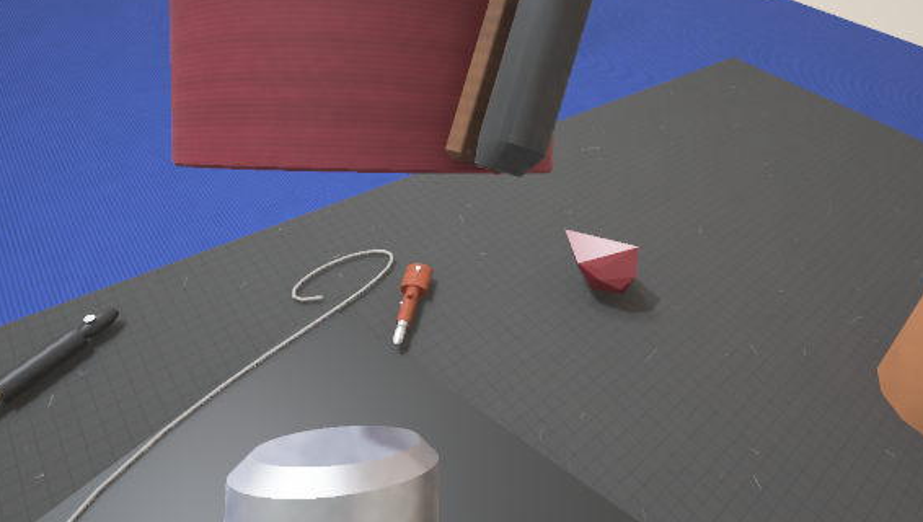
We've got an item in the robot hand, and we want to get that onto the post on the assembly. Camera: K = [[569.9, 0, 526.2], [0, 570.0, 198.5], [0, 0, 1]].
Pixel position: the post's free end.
(339, 443)
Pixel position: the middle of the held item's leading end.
(377, 168)
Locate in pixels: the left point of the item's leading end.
(180, 165)
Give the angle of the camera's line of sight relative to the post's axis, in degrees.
77
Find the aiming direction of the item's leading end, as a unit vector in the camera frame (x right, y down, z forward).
[-0.02, 1.00, 0.06]
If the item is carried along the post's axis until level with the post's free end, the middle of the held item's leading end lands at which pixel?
(370, 452)
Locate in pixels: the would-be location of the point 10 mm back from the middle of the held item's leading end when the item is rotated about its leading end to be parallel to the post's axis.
(379, 80)
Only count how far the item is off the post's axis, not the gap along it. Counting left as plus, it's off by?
-3 mm
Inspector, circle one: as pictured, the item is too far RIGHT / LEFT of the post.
Right
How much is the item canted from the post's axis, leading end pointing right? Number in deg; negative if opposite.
1
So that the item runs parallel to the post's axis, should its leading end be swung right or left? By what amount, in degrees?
1° left
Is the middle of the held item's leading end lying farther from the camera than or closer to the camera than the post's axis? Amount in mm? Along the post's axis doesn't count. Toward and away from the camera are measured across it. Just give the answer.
5 mm closer
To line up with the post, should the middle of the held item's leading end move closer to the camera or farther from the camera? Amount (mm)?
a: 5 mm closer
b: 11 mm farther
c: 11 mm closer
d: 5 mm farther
d
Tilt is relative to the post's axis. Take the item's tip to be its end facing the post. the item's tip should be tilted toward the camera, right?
yes
